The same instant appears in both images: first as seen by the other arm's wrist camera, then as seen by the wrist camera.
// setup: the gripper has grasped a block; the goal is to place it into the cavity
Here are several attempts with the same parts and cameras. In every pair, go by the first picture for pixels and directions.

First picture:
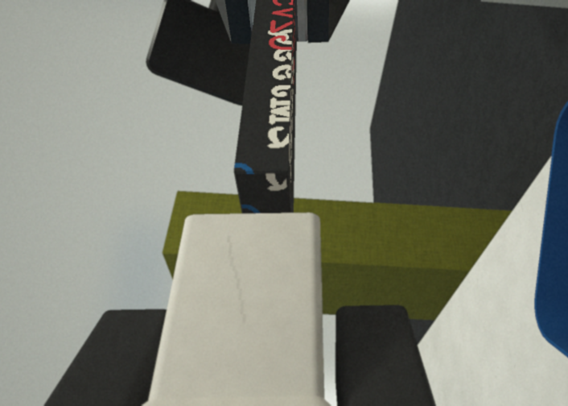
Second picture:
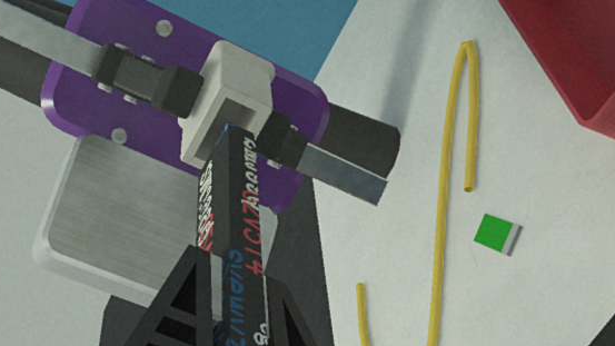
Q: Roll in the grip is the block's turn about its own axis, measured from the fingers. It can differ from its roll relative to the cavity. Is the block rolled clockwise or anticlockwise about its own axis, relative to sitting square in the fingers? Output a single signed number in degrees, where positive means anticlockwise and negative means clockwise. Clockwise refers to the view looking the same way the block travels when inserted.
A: 0

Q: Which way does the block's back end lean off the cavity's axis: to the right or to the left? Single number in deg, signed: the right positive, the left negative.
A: 0

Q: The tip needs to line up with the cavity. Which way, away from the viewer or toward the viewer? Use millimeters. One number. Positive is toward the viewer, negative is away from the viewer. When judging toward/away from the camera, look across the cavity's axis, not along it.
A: 0.0

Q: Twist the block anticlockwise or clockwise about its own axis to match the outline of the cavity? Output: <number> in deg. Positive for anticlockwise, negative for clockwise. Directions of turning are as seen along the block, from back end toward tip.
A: 0

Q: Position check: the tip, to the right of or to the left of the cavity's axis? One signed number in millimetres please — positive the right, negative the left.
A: 0.0

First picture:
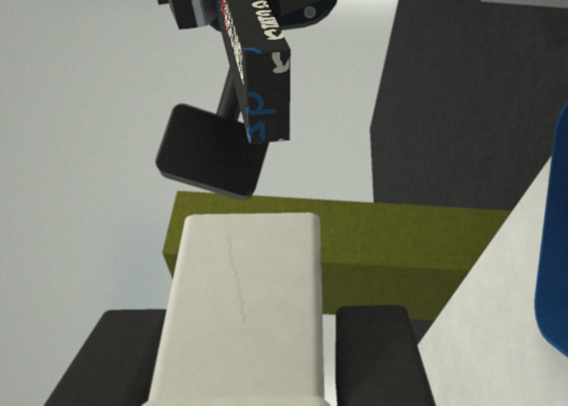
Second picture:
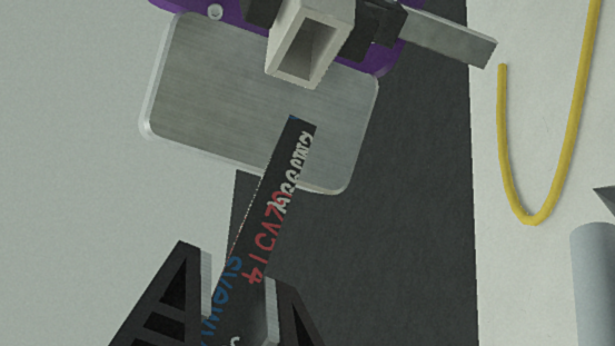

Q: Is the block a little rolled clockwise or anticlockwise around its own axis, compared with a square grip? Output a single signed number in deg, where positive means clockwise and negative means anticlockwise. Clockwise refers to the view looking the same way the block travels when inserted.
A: -9

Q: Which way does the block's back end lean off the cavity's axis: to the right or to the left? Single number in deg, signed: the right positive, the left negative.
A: -12

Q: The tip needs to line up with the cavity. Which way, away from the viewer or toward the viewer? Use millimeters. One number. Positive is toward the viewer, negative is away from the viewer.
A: -4.3

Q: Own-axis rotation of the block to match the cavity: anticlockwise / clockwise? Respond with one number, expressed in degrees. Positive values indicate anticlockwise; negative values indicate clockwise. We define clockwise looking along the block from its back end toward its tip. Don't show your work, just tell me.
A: -4

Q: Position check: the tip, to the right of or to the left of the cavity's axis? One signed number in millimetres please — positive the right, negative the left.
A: -0.7

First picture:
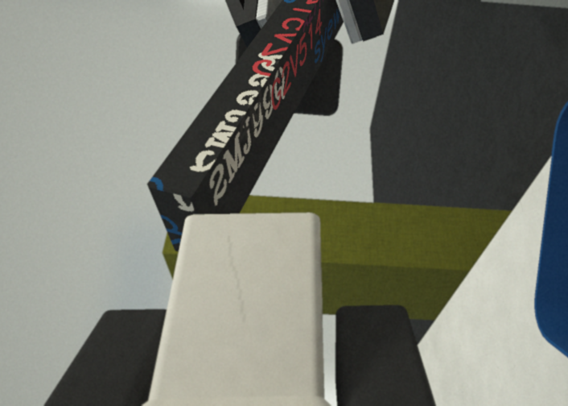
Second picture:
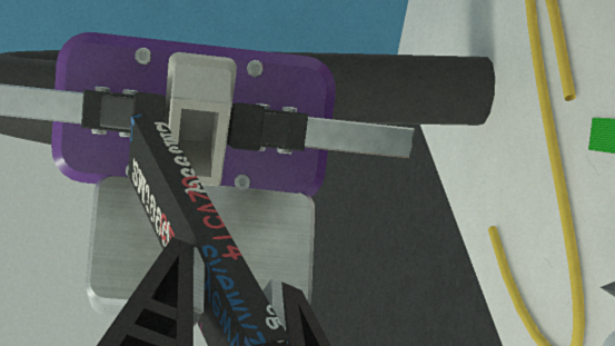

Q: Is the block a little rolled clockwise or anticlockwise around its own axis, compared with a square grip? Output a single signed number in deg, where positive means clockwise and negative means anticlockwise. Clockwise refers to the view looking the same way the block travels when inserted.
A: -21

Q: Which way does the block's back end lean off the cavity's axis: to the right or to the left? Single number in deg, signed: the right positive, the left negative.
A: +18

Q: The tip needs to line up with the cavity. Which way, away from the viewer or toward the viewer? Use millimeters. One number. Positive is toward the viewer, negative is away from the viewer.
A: +6.6

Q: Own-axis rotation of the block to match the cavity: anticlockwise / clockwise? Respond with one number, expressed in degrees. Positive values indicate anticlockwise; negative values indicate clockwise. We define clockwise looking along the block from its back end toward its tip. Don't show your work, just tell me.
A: 0

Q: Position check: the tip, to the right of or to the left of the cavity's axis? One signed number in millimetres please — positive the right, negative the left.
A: -10.9

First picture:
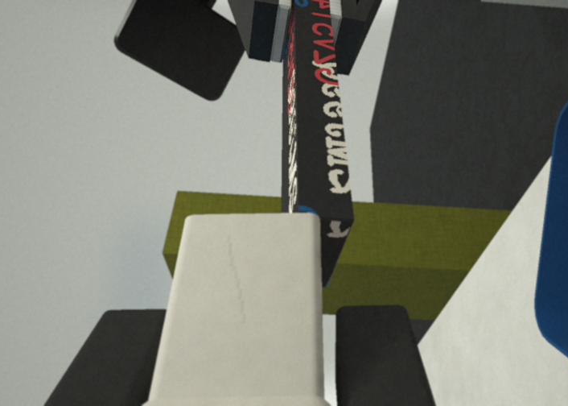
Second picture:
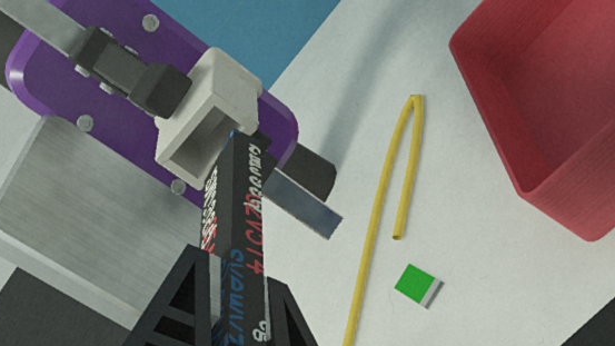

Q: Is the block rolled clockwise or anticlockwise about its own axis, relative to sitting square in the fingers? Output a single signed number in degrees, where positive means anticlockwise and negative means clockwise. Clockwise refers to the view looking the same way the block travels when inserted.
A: 0

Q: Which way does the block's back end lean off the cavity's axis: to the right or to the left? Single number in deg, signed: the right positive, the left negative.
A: -1

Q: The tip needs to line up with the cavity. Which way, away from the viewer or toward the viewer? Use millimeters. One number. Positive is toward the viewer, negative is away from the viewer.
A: +1.1

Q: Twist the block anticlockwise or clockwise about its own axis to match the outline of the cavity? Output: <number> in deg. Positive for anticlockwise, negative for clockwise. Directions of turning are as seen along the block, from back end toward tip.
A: -12

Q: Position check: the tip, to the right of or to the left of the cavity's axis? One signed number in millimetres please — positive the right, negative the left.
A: +6.5

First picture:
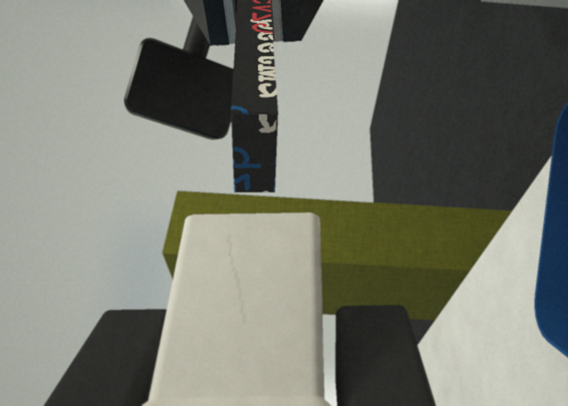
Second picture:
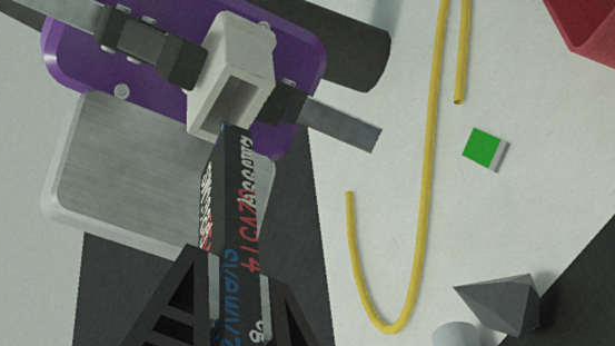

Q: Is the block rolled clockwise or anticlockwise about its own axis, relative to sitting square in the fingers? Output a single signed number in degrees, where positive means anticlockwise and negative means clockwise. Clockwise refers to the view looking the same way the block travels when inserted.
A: +6

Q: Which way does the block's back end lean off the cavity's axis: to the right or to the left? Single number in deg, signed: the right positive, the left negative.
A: -4

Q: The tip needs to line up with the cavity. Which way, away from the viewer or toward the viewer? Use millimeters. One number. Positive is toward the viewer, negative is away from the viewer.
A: +1.4

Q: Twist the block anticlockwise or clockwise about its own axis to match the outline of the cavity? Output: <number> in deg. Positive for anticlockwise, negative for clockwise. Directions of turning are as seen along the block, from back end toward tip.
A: -6

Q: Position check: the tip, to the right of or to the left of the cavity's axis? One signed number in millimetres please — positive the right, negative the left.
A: -2.2
